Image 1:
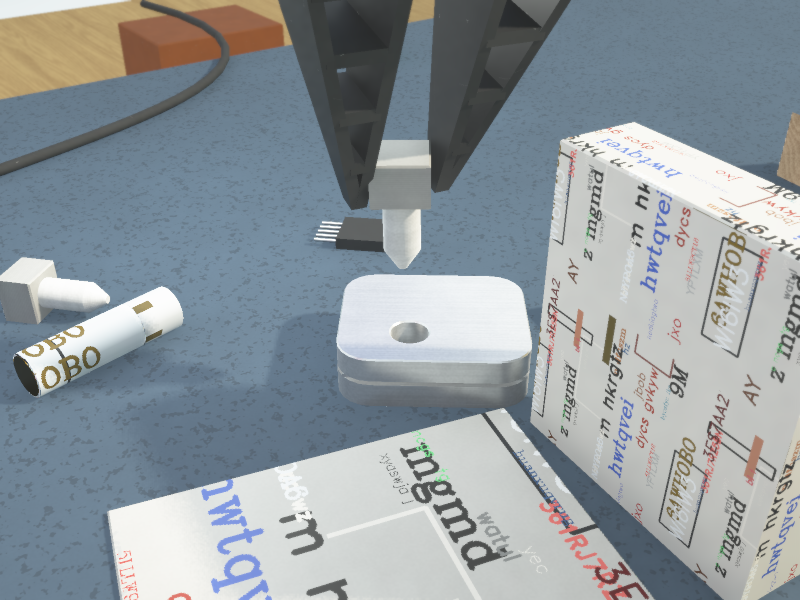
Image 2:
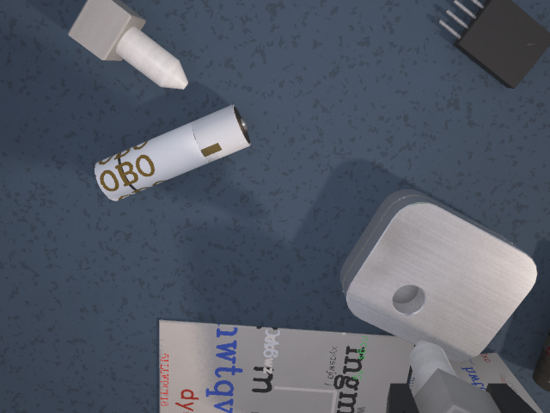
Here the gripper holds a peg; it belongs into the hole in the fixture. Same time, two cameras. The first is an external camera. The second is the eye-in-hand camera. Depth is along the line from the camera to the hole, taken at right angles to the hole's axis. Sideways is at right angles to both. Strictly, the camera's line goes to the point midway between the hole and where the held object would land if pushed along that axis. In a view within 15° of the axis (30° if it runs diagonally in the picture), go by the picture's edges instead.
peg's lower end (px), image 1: (402, 266)
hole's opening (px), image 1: (409, 331)
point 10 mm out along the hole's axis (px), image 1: (410, 302)
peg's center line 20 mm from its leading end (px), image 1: (401, 202)
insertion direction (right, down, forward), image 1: [0.00, 0.85, 0.53]
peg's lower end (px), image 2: (421, 344)
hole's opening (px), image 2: (409, 300)
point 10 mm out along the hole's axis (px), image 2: (418, 316)
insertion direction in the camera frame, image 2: [0.00, -0.31, 0.95]
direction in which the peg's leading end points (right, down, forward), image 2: [0.05, -0.35, 0.94]
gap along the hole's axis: 23 mm
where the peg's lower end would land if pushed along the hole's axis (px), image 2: (400, 303)
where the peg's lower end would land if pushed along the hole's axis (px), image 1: (402, 336)
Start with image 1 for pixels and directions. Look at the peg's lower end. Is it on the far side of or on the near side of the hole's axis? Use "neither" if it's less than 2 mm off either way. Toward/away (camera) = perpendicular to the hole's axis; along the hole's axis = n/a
near side
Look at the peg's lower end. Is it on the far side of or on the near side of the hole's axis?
near side
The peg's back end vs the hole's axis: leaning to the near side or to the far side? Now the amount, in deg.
4° to the near side
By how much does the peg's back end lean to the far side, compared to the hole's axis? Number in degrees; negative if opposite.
-4
